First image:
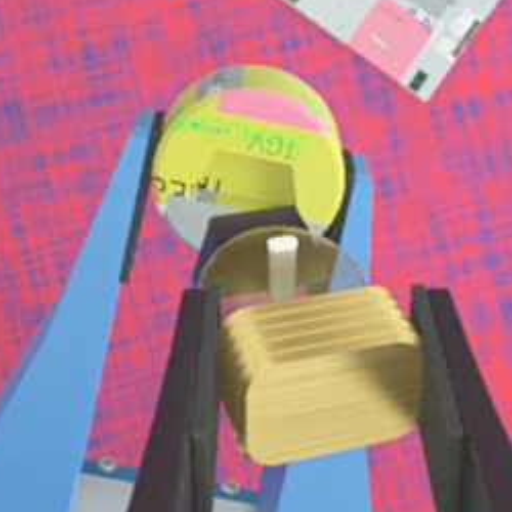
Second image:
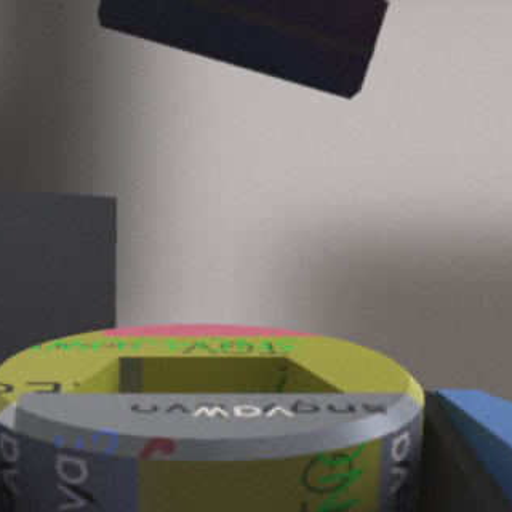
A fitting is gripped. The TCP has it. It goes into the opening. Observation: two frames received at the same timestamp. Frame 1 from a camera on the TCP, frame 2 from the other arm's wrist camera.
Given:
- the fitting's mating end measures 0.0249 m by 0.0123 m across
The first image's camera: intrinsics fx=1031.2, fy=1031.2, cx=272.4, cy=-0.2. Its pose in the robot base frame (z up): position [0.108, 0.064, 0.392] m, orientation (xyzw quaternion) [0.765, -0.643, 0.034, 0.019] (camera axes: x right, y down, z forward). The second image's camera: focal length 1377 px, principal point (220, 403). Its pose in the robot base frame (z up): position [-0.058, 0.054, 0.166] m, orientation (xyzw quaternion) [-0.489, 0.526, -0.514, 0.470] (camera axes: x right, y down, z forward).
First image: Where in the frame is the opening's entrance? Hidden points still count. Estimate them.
(248, 183)
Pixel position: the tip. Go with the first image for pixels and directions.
(252, 237)
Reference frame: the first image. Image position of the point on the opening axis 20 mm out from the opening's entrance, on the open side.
(247, 224)
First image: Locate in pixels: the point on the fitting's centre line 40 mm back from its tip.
(318, 367)
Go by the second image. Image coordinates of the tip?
(212, 55)
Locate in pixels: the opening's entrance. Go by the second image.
(205, 374)
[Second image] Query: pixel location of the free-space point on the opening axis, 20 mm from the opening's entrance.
(206, 164)
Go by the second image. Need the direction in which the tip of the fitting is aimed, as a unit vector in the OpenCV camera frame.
[-0.29, 0.92, 0.28]
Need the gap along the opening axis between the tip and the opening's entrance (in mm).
30 mm
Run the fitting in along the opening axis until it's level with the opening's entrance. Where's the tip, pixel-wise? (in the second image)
(209, 368)
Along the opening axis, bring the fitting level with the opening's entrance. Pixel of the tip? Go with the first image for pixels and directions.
(253, 174)
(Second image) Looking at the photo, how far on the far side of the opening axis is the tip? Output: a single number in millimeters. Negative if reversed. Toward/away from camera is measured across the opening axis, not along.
2
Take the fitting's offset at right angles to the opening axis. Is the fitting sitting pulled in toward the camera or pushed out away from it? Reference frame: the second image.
Pushed out away from the camera, 2 mm.
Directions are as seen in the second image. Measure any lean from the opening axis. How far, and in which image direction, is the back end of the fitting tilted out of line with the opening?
16.0° to the right
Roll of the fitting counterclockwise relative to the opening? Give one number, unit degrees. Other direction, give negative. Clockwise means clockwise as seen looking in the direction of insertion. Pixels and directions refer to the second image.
13.5
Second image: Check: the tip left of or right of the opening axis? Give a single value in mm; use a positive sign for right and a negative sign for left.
0
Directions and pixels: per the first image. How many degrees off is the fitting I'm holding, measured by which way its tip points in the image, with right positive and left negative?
-15.6°
